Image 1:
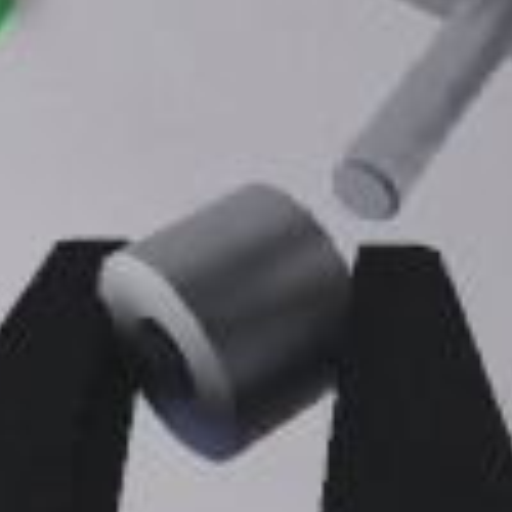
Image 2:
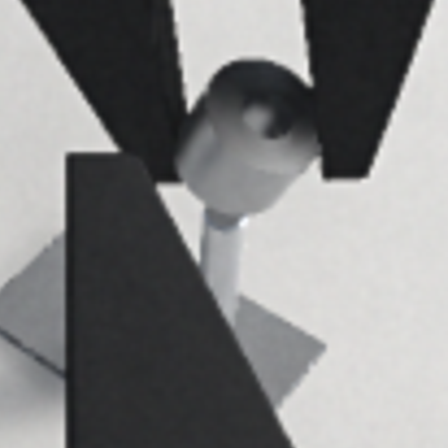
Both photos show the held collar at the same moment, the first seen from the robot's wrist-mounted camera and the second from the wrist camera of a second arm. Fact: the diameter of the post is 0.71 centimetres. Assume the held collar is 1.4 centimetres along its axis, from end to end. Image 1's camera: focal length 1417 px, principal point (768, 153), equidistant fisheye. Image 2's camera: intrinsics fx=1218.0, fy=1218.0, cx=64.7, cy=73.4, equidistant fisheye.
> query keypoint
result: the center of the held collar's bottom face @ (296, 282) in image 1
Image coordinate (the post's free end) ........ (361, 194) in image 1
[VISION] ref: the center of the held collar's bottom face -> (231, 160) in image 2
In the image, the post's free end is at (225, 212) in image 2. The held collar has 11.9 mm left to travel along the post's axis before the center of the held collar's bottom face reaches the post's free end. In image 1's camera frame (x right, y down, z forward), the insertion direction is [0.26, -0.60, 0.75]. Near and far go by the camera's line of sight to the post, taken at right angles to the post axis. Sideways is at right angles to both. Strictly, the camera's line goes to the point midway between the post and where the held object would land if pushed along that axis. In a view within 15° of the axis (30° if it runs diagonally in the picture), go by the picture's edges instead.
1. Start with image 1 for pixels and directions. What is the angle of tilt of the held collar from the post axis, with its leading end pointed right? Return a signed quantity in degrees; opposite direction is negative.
21
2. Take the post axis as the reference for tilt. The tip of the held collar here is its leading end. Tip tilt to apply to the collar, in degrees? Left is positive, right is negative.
+21°
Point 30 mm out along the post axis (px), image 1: (186, 440)
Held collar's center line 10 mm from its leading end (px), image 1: (203, 338)
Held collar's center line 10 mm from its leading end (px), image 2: (256, 127)
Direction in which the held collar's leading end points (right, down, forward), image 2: [-0.25, 0.53, 0.81]
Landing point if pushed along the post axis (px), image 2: (225, 212)
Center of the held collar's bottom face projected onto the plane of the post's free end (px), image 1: (361, 193)
